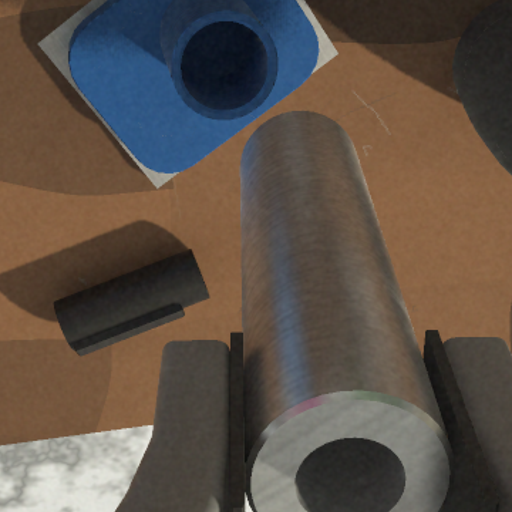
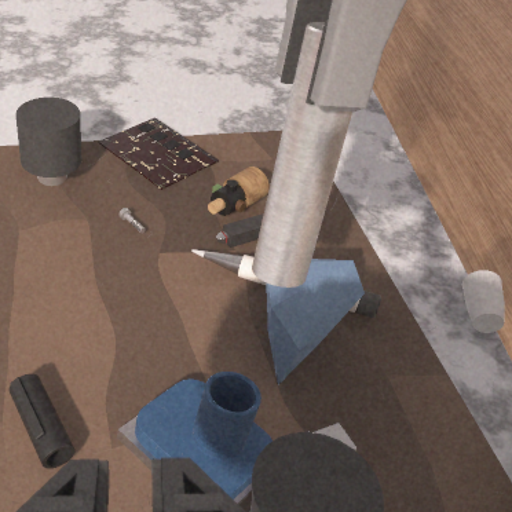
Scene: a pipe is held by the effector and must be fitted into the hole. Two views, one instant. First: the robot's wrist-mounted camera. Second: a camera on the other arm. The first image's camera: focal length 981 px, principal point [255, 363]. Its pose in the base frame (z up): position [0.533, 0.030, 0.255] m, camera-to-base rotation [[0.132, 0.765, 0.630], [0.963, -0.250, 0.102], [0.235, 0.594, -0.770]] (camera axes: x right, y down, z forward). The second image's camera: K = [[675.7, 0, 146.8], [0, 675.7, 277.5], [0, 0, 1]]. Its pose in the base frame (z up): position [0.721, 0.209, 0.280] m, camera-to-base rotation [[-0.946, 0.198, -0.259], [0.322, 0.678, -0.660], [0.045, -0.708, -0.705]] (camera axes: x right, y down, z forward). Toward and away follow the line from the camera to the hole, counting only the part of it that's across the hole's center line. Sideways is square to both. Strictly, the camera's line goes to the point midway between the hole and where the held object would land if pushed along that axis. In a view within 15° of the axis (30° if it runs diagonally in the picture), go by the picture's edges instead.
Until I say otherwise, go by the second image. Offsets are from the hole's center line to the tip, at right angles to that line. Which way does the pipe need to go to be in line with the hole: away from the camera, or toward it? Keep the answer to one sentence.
It needs to go away from the camera.
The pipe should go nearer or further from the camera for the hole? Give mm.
Further, 1.7 mm.
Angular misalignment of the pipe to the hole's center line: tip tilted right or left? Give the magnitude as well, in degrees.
right, 4°
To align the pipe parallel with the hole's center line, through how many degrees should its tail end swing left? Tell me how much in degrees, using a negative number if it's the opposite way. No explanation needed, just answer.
-4
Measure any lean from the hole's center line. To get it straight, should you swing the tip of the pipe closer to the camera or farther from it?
farther
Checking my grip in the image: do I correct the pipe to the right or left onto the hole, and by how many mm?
Left, 2.2 mm
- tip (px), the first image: [298, 169]
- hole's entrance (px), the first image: [225, 67]
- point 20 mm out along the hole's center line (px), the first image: [238, 92]
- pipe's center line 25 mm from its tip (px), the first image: [308, 228]
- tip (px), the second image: [278, 272]
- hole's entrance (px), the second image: [233, 392]
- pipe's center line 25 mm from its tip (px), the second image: [294, 210]
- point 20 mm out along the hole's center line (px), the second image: [243, 360]
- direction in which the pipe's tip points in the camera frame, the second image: [-0.11, 0.85, 0.52]
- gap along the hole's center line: 69.0 mm
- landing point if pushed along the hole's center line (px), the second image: [237, 396]
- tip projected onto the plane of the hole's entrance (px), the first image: [236, 62]
